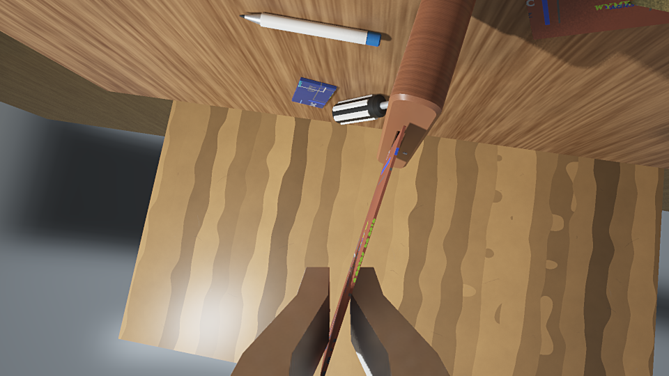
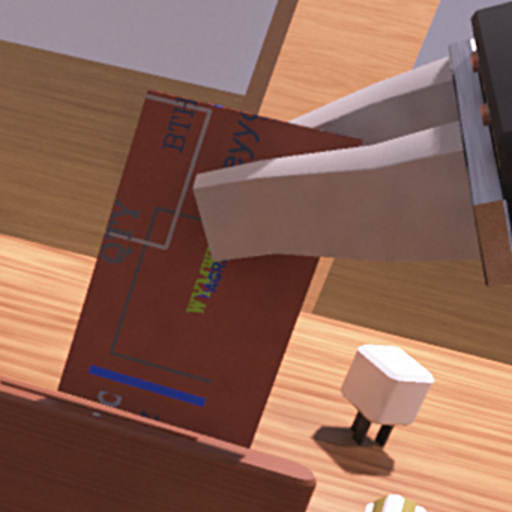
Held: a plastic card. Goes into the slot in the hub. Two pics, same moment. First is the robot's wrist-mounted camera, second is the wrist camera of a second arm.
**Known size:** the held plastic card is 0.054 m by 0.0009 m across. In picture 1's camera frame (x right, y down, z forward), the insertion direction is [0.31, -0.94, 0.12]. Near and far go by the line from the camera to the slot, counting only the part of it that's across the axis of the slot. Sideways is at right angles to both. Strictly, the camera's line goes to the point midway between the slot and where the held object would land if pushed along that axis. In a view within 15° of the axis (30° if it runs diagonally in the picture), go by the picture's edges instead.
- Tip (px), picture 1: [394, 144]
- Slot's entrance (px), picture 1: [394, 149]
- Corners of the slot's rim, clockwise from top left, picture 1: [398, 131], [405, 133], [392, 162], [387, 161]
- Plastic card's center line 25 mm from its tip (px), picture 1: [374, 203]
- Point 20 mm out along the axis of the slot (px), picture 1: [380, 192]
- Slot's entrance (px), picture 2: [96, 410]
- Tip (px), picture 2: [151, 419]
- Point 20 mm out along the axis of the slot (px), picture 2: [117, 344]
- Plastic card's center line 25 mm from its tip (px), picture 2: [179, 336]
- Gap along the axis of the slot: 0.0016 m
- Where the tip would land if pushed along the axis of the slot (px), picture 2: [149, 424]
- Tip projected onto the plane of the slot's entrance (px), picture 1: [395, 140]
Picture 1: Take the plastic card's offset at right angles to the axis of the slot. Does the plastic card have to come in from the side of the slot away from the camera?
No
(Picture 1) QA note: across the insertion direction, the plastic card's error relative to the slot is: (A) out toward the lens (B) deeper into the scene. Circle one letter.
A
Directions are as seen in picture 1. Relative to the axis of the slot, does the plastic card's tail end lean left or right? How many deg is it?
0°
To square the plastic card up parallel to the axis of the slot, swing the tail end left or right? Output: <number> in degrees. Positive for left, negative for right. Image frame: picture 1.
0
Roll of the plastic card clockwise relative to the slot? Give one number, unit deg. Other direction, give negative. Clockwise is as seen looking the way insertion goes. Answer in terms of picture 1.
2
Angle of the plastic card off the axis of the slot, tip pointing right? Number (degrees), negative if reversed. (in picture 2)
0
